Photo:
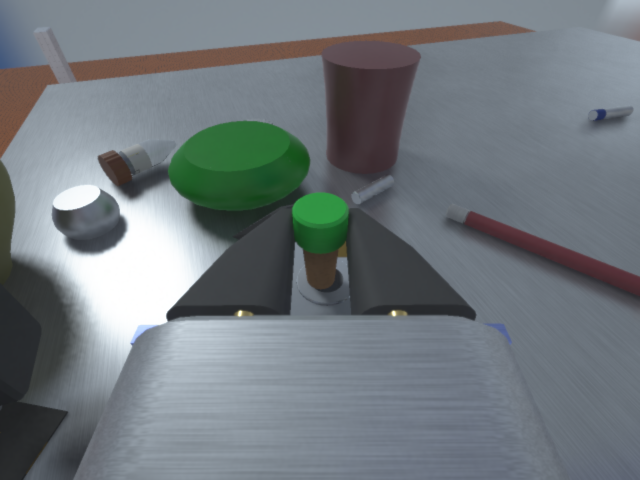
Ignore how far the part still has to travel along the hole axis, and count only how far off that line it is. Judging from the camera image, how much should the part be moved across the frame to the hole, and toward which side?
2.4 mm toward the right

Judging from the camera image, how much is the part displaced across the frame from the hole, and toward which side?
2.4 mm toward the left

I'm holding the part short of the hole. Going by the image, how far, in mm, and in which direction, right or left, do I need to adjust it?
2.4 mm, right
